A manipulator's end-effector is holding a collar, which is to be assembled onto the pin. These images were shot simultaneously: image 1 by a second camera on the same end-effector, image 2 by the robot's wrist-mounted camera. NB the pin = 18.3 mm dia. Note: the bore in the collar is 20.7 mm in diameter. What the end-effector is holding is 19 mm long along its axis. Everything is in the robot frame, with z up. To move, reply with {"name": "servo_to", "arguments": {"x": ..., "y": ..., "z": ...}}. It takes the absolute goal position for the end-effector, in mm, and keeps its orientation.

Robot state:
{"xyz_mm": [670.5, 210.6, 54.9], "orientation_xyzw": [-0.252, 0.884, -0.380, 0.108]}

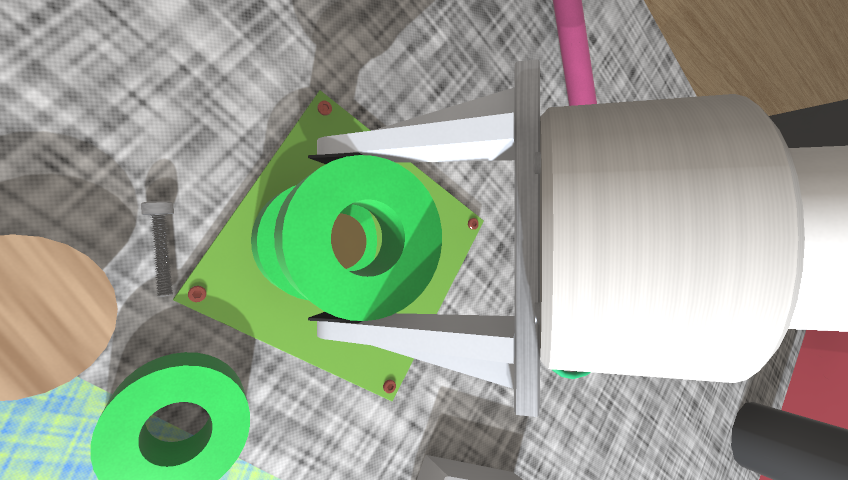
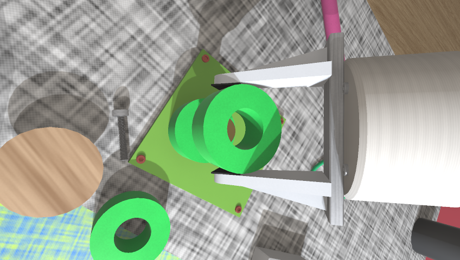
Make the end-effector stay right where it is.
{"name": "servo_to", "arguments": {"x": 670.5, "y": 210.6, "z": 54.9}}
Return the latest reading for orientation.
[-0.252, 0.884, -0.380, 0.108]
